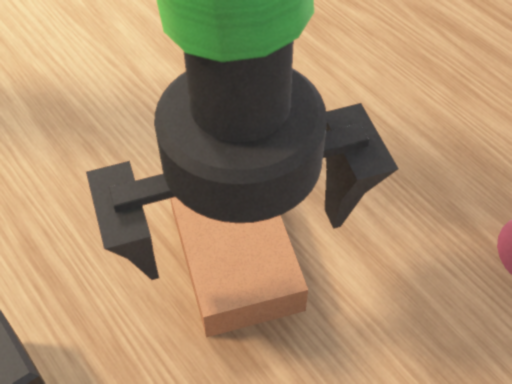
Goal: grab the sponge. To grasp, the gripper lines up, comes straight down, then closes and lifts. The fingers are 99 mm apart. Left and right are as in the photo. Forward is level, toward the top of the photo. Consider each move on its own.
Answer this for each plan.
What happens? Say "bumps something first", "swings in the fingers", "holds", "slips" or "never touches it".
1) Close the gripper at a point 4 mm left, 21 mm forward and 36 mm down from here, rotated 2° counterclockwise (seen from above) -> never touches it
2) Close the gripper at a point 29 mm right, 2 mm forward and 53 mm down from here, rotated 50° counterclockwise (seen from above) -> slips
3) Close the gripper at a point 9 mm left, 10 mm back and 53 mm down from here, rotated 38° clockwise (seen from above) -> slips
